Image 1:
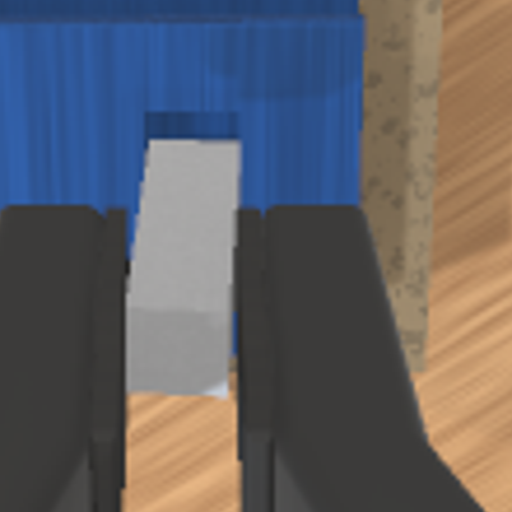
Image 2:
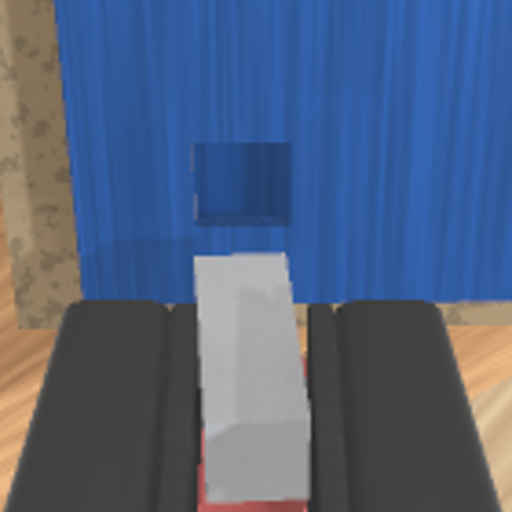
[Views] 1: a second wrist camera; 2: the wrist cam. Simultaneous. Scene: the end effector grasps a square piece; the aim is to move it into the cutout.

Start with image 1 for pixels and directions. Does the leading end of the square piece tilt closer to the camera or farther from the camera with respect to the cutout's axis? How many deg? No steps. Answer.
0°
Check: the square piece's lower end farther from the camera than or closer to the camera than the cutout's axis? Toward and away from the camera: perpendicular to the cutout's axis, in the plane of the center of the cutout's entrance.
Closer
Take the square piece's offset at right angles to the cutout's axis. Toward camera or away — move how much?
5.0 mm away from the camera.
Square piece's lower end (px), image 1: (194, 179)
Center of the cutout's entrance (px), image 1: (192, 153)
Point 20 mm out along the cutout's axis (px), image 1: (193, 276)
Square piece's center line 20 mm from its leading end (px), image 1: (180, 315)
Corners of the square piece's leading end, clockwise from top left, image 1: (149, 138), (240, 142), (239, 219), (150, 215)
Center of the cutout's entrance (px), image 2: (242, 185)
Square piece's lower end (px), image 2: (240, 292)
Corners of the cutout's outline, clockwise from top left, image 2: (191, 143), (291, 142), (290, 226), (195, 226)
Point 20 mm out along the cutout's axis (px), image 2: (240, 298)
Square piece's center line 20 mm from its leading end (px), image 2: (253, 425)
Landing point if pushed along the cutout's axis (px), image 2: (240, 226)
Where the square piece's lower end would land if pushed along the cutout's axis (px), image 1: (194, 111)
